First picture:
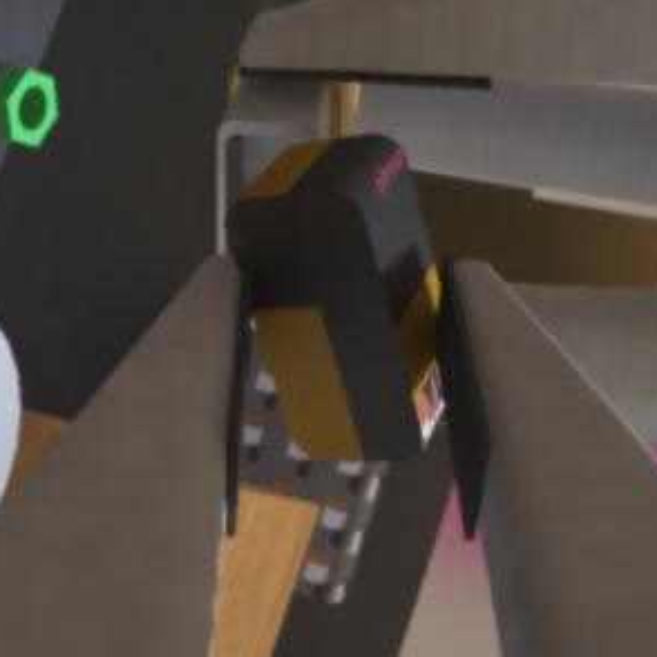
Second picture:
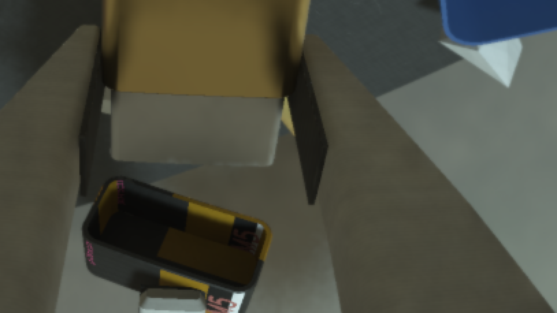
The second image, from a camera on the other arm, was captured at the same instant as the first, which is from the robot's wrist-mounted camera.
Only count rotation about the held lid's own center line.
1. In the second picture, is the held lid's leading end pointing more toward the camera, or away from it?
toward
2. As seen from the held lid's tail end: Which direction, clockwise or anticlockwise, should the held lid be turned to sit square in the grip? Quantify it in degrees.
18° clockwise
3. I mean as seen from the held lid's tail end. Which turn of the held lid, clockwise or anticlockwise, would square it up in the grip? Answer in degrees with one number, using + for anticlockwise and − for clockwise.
-18
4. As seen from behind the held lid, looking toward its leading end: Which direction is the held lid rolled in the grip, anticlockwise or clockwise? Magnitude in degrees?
18° anticlockwise
